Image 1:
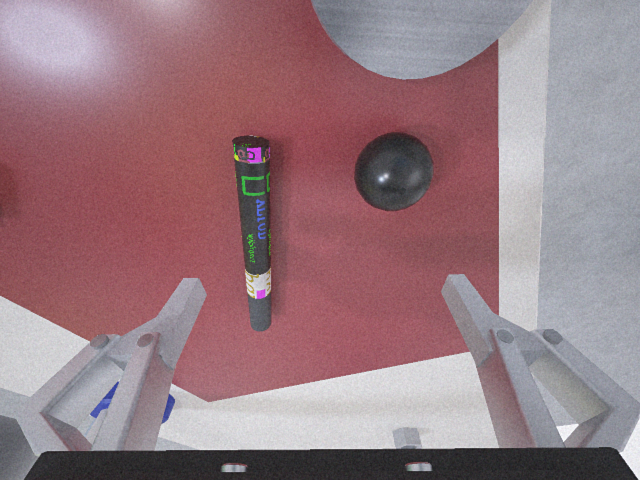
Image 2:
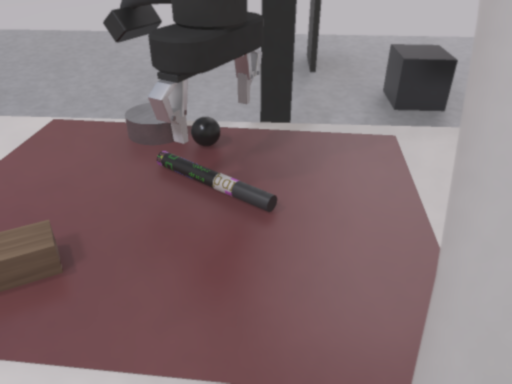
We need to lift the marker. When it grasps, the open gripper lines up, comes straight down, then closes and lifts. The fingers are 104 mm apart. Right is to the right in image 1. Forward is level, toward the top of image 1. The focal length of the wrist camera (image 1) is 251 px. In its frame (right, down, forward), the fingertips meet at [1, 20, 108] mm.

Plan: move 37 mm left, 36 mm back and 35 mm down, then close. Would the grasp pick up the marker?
No.

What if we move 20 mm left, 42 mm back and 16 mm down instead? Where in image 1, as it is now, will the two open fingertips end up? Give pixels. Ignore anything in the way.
[198, 313] and [376, 311]

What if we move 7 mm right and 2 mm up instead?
[217, 291] and [462, 288]

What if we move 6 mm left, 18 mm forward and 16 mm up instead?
[153, 288] and [463, 284]

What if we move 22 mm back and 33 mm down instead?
[234, 267] and [410, 265]

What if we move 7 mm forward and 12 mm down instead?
[208, 256] and [438, 253]

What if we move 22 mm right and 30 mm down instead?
[266, 242] and [464, 239]
